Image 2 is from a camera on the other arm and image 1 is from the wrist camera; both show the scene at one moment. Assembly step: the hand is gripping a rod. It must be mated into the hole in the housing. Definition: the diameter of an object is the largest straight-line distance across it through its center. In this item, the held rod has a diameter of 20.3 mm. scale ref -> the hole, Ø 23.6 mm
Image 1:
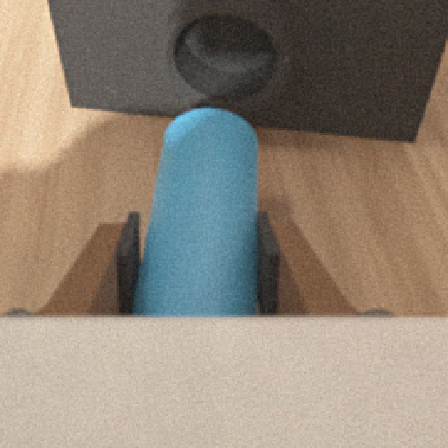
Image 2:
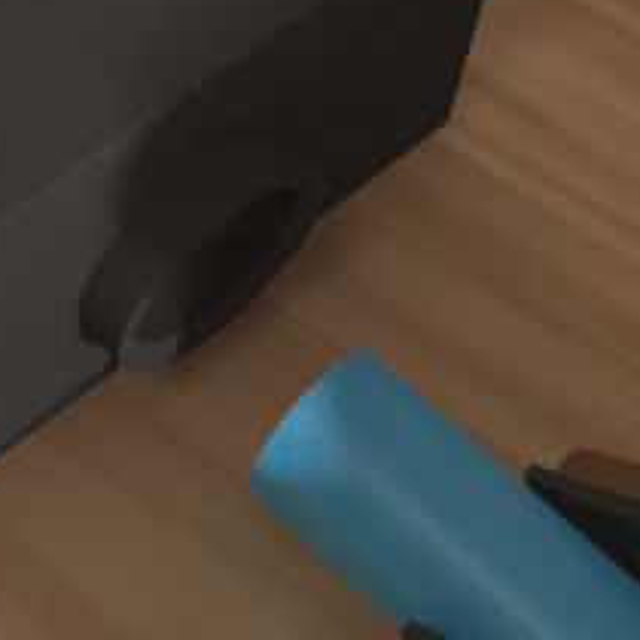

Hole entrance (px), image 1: (223, 63)
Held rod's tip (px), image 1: (210, 145)
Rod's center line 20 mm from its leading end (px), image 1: (203, 217)
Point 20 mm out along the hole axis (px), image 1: (208, 123)
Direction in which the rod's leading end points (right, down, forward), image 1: [0.08, -0.67, 0.74]
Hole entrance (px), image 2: (223, 273)
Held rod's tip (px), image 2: (310, 420)
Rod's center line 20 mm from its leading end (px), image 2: (447, 542)
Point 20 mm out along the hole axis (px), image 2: (345, 404)
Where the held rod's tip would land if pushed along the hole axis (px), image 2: (214, 316)
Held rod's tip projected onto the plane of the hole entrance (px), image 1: (222, 97)

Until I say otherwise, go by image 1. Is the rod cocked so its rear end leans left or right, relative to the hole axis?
Right

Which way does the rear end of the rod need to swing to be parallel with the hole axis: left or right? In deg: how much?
6° left

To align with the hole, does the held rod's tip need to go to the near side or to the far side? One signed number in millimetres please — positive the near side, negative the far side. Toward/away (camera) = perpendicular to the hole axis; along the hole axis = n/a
+9.6

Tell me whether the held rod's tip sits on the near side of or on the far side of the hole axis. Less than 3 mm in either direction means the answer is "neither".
Far side

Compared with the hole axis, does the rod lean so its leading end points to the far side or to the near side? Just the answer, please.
Far side

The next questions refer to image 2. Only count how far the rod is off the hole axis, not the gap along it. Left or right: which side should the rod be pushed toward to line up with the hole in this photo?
right

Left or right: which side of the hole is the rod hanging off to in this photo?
left
